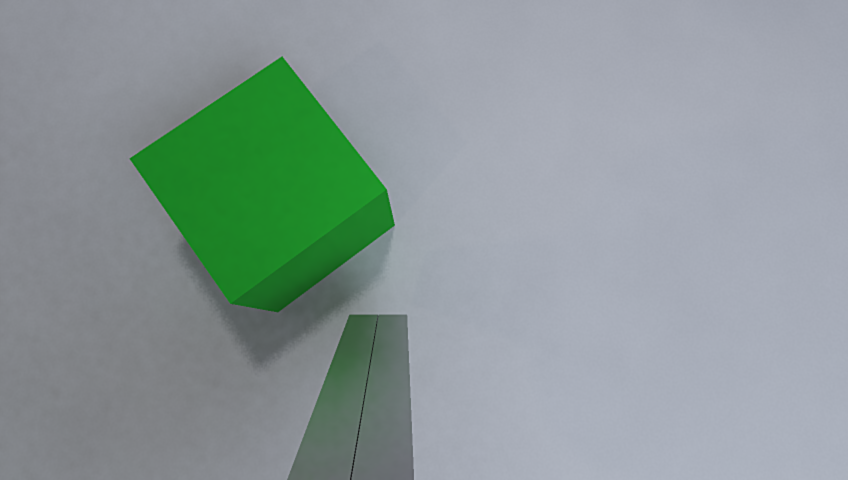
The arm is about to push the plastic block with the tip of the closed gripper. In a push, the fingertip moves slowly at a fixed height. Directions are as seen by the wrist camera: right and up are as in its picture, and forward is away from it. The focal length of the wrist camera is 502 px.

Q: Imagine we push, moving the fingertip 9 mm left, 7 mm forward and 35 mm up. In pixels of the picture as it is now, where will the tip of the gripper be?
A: (348, 195)

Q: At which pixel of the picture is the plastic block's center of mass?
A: (279, 196)

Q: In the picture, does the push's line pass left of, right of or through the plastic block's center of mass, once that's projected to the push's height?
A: Right of it

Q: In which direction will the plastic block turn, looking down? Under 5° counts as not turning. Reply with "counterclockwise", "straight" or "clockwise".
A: counterclockwise
